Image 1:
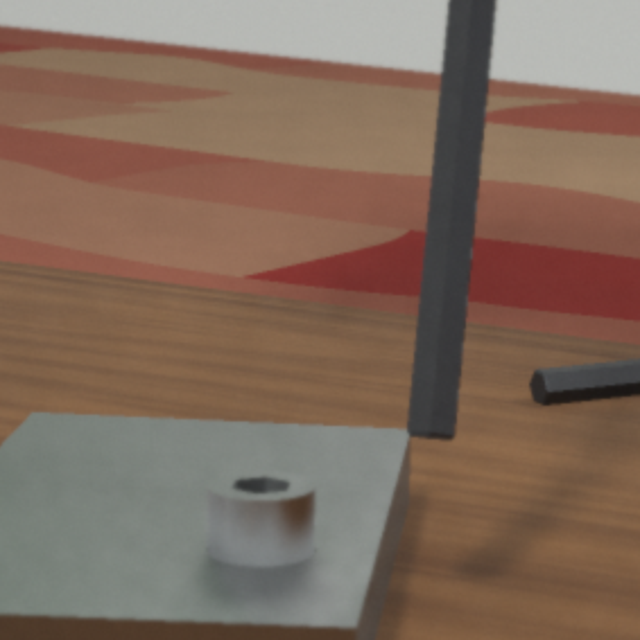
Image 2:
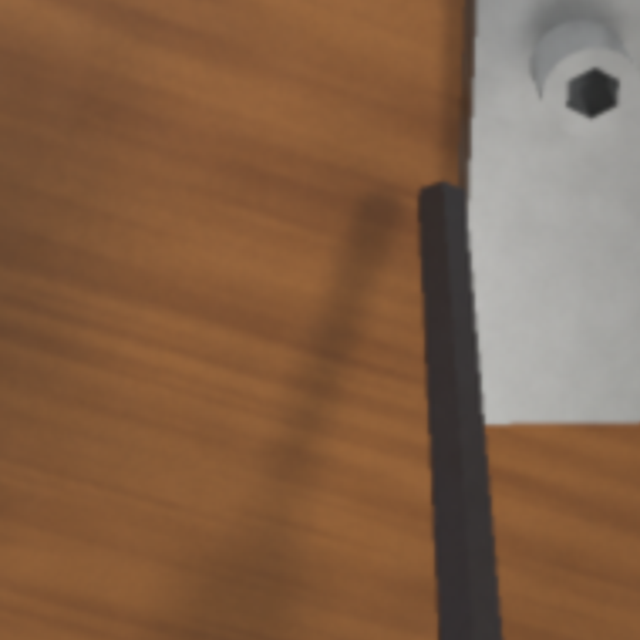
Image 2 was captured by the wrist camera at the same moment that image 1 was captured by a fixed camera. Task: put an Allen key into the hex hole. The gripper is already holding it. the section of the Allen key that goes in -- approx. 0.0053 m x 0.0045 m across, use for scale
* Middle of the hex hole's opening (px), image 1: [261, 485]
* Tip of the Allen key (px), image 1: [430, 437]
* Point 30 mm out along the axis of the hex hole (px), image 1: [263, 160]
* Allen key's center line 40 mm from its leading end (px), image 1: [469, 33]
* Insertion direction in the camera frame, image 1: [-0.06, 0.96, 0.28]
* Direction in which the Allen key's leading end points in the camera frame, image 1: [-0.09, 0.99, -0.07]
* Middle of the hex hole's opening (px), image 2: [592, 93]
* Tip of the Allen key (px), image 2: [441, 195]
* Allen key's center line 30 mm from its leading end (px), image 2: [460, 495]
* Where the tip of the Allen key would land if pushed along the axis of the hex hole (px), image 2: [438, 180]
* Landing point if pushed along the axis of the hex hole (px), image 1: [429, 464]
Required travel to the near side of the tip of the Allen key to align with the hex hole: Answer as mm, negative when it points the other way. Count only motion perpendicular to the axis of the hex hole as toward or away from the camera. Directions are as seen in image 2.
4.3
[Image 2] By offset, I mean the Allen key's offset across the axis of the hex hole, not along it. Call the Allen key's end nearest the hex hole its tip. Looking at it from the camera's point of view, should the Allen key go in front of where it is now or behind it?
front
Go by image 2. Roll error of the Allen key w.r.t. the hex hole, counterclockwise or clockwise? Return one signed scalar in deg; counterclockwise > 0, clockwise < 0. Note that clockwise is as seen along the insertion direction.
0
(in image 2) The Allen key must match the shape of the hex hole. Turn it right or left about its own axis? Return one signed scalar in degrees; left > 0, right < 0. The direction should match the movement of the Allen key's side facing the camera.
0
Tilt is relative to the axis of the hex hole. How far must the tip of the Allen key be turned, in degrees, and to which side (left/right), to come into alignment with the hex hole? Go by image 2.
9 degrees, left
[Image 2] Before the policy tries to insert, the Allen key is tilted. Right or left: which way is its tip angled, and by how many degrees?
Right, 9 degrees
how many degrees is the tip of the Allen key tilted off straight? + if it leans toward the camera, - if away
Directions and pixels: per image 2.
+18°
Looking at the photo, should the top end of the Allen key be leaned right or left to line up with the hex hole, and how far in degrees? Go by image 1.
Left, 5°
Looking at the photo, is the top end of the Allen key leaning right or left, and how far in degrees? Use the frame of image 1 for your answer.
Right, 5°
